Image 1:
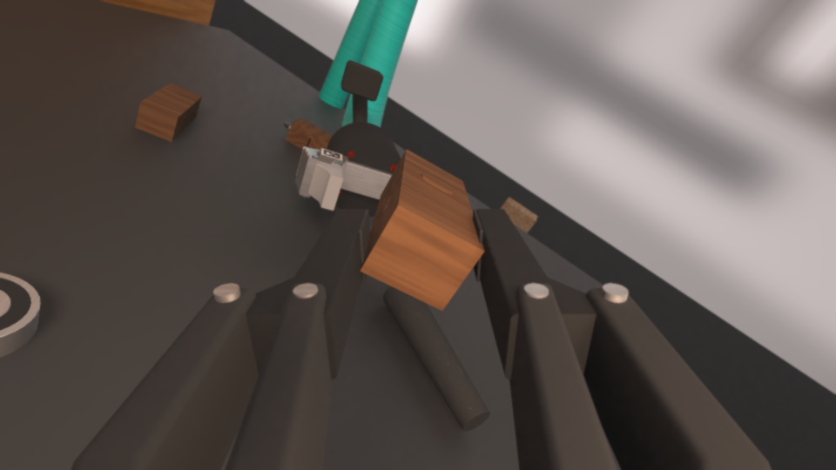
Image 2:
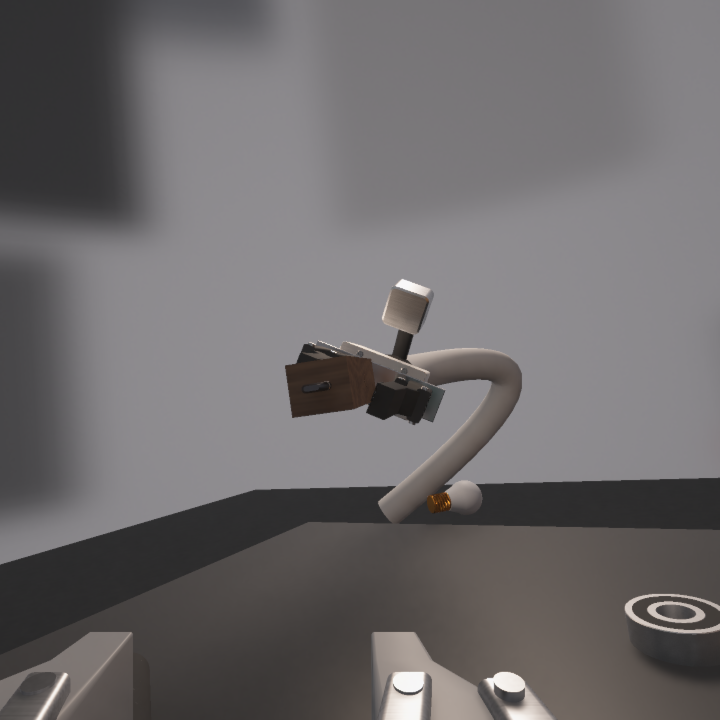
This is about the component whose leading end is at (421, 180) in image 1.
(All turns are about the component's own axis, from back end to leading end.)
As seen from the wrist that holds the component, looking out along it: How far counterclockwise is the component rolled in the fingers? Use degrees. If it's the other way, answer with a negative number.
-30

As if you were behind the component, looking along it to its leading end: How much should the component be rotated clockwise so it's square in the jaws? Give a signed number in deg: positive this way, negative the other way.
-30

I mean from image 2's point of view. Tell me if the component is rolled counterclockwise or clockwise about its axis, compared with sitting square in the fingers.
Counterclockwise

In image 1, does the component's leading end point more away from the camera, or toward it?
Away
